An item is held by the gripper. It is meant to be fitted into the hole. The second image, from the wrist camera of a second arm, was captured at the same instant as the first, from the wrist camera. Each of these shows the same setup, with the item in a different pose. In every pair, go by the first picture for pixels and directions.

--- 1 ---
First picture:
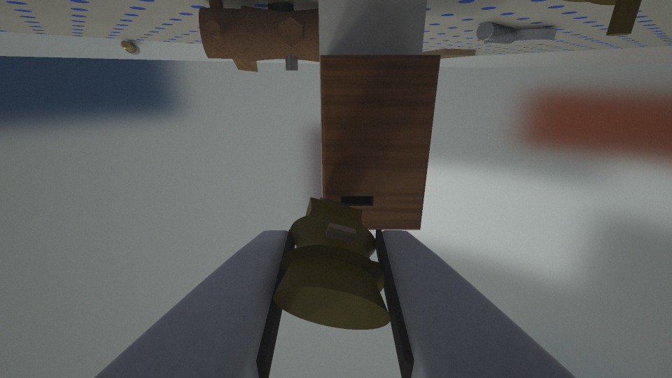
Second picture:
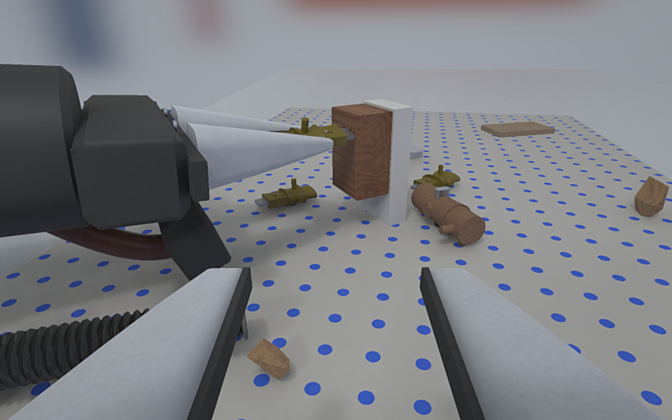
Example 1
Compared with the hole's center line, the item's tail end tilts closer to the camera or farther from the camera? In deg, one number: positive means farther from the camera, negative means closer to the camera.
0.0

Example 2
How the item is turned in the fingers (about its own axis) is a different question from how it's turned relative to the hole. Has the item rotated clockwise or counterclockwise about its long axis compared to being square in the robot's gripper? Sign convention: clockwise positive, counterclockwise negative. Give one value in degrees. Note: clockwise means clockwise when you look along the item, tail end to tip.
15.4

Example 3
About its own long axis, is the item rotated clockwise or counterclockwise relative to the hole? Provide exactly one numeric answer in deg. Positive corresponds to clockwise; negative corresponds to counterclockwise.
15.4

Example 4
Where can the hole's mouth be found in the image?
[357, 200]

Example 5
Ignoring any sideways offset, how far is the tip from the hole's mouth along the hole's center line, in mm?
1.7 mm

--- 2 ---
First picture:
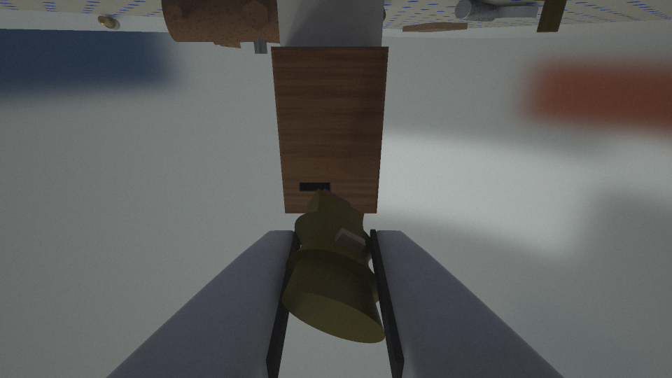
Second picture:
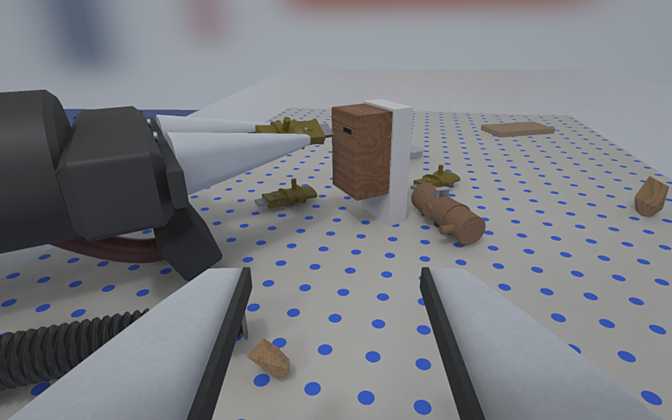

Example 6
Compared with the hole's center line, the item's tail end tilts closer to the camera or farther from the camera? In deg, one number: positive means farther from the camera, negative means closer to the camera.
0.7

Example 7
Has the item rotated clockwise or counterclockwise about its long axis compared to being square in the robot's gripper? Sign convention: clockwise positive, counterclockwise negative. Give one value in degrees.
31.9

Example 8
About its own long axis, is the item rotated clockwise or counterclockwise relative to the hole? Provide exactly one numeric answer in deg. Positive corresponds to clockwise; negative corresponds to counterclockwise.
31.9

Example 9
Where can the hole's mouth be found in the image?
[315, 186]

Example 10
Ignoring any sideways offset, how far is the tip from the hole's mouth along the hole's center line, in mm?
8.2 mm

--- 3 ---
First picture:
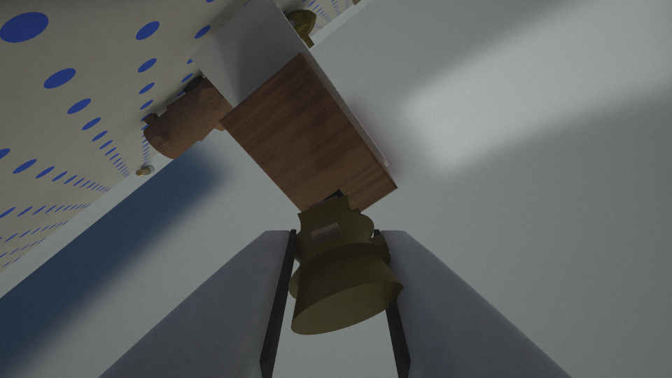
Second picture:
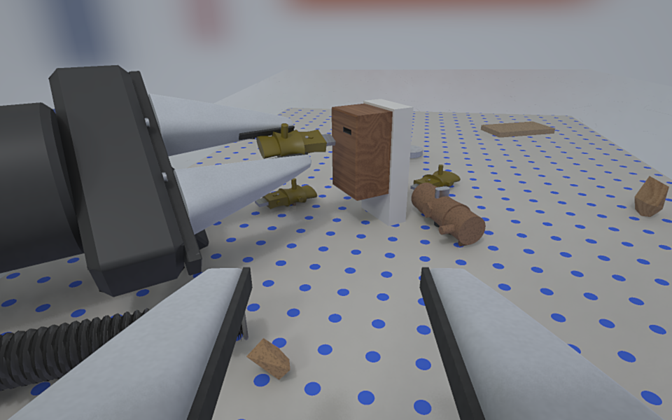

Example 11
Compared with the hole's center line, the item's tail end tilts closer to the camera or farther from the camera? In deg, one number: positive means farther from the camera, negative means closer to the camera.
-3.1

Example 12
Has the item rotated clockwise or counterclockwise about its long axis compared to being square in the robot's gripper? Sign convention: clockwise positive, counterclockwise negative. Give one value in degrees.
-19.8

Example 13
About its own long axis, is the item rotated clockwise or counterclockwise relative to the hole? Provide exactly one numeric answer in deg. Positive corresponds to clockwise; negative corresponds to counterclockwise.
17.0

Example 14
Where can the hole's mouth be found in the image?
[329, 200]

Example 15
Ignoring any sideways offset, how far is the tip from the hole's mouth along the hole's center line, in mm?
9.7 mm

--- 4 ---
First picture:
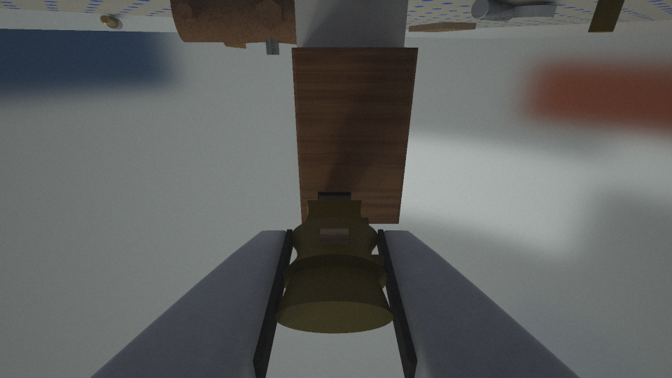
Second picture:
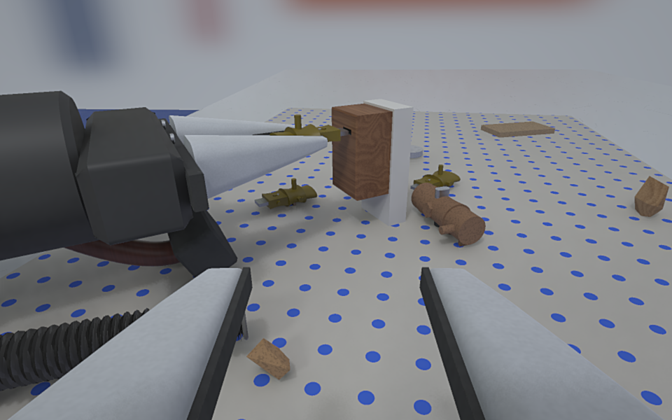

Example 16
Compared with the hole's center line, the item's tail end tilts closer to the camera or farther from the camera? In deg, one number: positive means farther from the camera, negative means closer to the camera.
0.0

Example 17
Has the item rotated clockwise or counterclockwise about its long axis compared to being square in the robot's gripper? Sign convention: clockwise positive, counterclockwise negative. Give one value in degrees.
0.0

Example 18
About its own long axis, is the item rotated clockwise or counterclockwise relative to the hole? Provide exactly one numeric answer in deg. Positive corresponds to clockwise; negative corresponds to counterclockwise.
0.0

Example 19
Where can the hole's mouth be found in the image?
[334, 196]

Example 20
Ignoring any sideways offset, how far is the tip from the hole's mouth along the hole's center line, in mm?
1.7 mm

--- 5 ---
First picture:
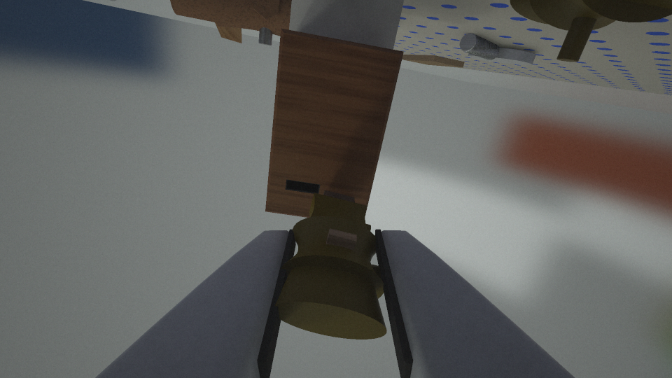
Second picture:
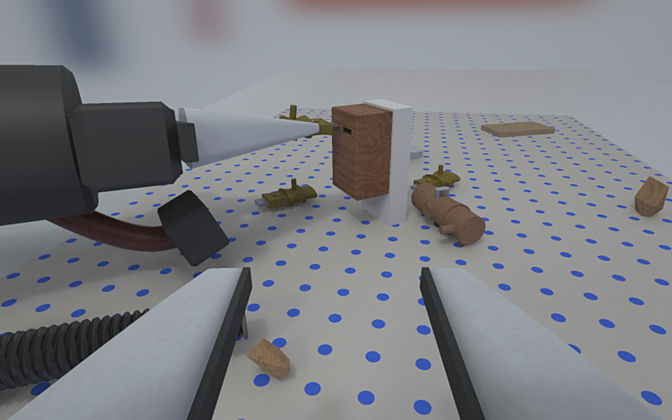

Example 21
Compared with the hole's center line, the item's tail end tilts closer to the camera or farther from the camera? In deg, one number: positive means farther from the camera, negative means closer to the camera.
5.8

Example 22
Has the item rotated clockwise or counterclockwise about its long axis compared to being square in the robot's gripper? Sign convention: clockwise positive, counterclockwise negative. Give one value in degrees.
14.5

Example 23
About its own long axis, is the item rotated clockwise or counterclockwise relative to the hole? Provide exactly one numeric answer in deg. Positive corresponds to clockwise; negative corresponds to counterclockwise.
5.1

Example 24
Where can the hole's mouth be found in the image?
[302, 187]

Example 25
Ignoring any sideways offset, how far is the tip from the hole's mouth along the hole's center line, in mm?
1.6 mm
